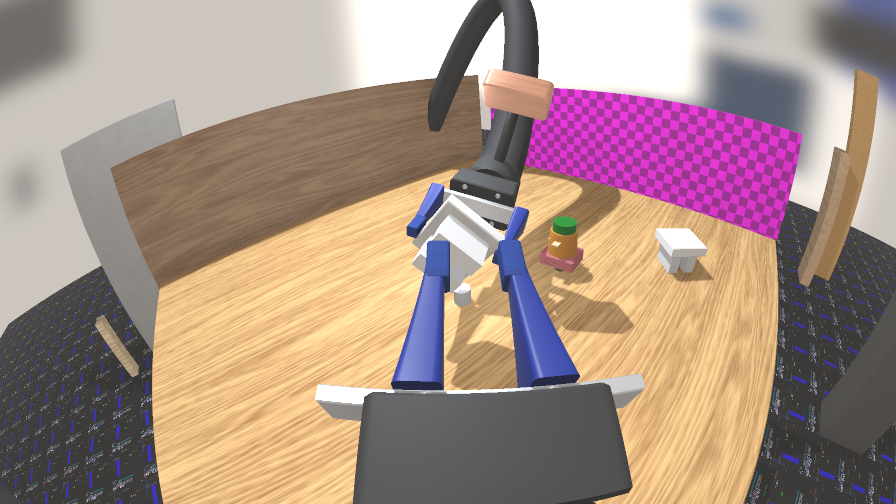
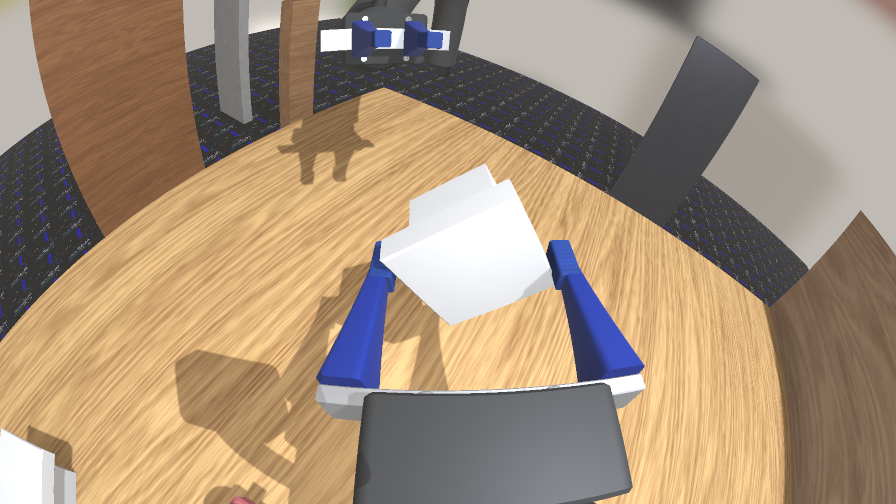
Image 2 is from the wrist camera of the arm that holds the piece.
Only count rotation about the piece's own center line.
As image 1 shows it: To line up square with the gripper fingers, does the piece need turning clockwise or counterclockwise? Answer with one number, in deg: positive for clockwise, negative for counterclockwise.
-28
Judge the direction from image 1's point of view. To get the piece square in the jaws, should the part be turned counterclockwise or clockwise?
counterclockwise
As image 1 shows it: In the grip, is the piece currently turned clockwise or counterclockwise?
clockwise
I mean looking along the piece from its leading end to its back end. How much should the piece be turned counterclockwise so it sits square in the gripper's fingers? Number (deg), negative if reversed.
+28
